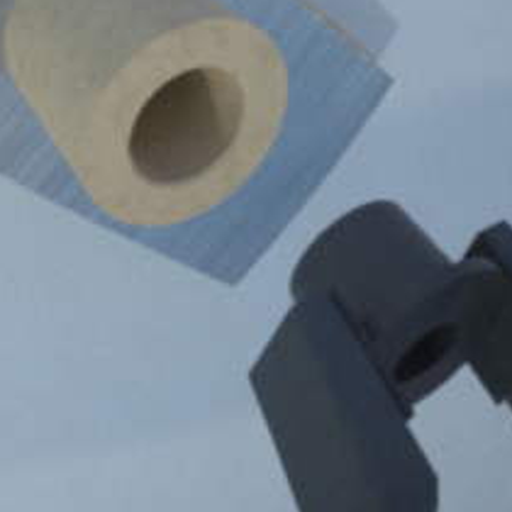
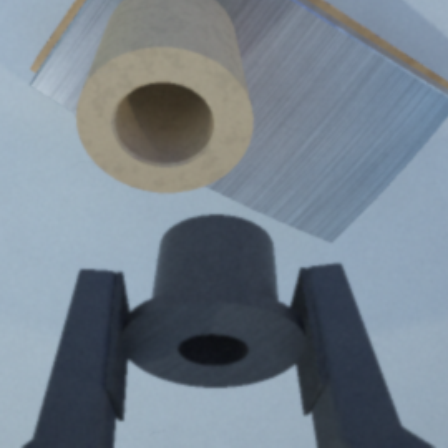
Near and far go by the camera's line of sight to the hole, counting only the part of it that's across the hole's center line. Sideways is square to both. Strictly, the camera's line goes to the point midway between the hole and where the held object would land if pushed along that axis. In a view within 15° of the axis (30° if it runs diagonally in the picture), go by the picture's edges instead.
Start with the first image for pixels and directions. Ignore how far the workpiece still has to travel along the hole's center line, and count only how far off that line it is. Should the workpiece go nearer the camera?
Yes
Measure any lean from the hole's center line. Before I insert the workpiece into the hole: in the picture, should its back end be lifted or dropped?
Lifted
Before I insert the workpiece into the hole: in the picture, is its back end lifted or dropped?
Dropped
